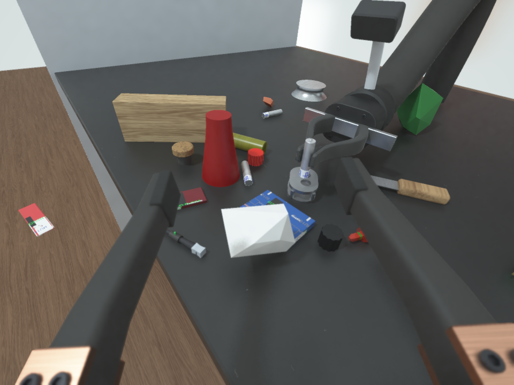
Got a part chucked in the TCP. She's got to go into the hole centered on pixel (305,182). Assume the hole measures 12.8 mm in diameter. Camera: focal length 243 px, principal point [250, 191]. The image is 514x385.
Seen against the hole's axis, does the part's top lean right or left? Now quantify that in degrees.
Left, 2°
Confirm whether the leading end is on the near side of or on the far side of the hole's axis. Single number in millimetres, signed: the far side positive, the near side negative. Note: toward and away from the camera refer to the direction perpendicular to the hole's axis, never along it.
-10.0
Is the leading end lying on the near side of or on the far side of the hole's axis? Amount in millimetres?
Near side, 10.0 mm
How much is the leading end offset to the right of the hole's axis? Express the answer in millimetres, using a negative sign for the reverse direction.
-4.0
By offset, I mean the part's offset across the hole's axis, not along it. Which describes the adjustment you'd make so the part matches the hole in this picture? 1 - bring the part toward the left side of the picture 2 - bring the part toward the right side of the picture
2
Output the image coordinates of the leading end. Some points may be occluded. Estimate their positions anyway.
[303, 175]
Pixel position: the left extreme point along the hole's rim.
[300, 181]
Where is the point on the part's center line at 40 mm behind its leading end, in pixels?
[309, 143]
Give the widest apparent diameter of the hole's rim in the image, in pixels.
11 px
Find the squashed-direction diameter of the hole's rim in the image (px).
6 px
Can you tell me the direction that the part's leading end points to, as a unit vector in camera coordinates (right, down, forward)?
[-0.02, 0.78, 0.63]
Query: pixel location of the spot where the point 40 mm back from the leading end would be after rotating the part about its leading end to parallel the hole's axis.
[311, 144]
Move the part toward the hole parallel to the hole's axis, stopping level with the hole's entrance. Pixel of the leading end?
[301, 186]
